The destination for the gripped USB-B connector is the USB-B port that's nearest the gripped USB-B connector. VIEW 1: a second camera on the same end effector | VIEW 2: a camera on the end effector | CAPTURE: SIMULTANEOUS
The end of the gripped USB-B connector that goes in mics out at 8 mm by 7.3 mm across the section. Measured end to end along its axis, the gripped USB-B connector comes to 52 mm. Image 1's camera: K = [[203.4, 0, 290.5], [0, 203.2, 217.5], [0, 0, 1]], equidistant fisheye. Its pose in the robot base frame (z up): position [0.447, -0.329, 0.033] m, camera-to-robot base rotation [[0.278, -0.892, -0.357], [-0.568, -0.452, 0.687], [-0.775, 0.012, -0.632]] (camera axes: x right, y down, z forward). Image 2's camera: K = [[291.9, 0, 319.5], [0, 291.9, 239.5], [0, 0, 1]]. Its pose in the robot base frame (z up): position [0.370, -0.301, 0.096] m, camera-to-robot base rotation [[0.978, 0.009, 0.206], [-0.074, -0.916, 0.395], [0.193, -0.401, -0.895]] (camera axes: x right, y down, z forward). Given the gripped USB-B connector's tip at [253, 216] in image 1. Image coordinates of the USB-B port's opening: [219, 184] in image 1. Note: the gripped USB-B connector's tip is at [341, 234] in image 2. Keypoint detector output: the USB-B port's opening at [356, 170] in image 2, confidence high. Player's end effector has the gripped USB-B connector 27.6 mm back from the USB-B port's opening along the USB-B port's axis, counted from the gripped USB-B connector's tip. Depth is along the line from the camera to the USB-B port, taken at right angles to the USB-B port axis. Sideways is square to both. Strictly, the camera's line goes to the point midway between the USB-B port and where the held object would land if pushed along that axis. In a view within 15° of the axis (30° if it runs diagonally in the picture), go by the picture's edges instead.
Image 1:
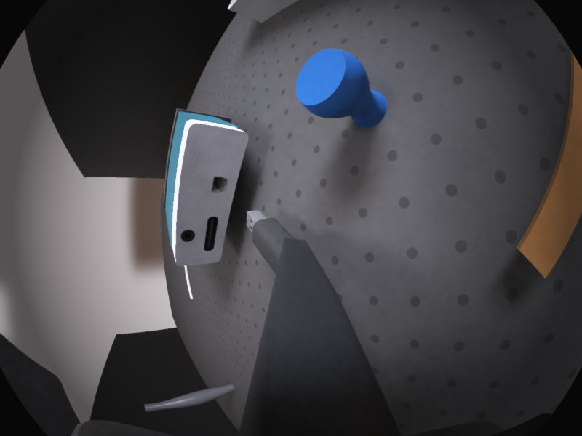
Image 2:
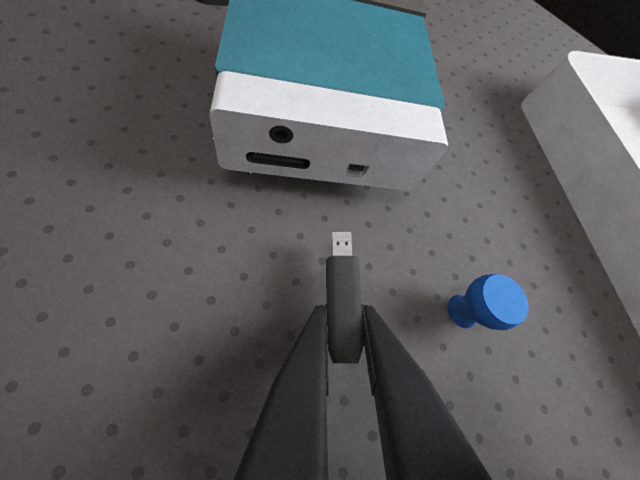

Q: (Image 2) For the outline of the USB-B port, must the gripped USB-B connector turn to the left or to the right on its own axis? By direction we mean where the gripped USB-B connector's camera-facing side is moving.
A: Right
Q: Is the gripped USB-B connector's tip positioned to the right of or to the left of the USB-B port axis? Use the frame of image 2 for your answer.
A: Left
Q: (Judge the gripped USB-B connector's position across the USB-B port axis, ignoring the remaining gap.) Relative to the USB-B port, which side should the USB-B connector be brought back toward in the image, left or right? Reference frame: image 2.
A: Right
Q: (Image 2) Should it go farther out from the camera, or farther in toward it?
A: Farther in toward the camera, 9 mm.
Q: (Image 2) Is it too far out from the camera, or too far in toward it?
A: Too far out from the camera, 9 mm.
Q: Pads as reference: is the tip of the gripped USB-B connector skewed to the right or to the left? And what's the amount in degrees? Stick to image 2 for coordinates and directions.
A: 0.0°
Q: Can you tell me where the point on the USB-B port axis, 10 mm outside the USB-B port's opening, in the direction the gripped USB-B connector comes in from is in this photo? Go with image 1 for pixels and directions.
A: [224, 191]
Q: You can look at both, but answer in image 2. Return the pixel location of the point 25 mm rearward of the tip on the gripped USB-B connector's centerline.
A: [343, 290]
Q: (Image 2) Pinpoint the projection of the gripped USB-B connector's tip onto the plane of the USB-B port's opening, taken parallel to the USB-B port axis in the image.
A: [339, 183]
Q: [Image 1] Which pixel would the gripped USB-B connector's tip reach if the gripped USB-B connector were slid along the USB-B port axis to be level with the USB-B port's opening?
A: [234, 193]
